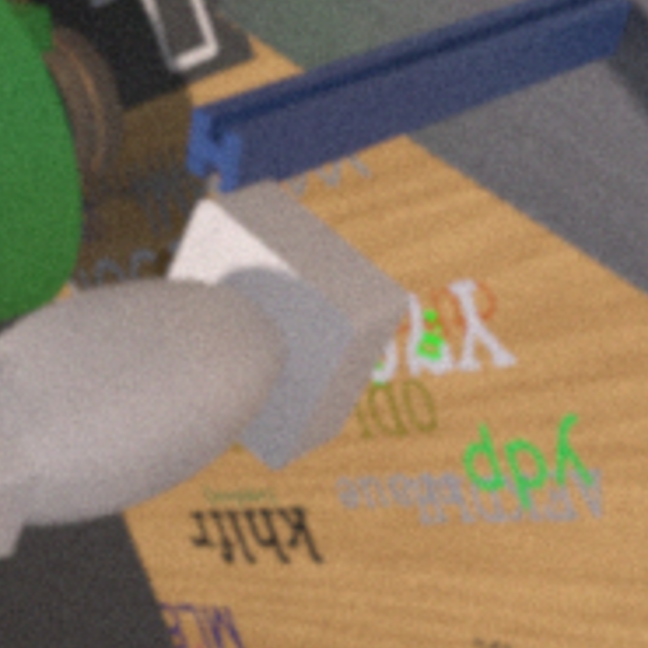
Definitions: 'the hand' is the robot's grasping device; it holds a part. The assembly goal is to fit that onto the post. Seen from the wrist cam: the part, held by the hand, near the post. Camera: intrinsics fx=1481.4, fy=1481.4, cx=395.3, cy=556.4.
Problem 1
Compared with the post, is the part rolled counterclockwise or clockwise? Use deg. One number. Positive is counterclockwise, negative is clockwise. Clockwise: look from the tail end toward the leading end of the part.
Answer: -9
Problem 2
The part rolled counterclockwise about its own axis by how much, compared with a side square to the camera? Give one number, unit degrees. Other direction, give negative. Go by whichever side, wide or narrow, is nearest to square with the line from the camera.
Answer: 32
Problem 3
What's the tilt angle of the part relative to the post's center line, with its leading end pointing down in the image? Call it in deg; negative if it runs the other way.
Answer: 1
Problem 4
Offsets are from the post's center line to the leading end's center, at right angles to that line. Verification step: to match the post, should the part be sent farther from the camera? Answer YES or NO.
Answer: YES
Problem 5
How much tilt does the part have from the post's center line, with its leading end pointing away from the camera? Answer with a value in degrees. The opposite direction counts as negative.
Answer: 11
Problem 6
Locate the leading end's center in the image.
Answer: (303, 311)
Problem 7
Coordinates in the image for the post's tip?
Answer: (206, 156)
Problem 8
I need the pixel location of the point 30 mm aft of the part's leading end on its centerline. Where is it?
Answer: (34, 433)
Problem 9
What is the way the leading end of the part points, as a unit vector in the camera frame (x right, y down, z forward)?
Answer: [0.53, -0.39, 0.76]
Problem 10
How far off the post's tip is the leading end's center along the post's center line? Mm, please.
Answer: 8.8 mm
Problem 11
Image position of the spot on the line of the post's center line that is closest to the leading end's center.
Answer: (130, 183)
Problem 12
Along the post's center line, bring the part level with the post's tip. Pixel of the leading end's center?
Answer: (376, 277)
